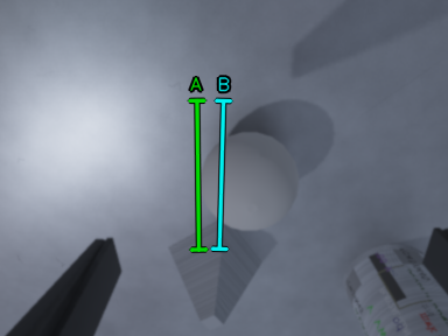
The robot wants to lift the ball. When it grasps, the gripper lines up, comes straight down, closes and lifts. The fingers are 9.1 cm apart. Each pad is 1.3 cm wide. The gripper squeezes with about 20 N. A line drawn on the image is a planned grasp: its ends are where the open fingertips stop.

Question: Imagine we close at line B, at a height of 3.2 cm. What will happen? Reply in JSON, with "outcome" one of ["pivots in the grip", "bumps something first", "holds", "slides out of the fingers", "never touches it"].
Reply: {"outcome": "holds"}
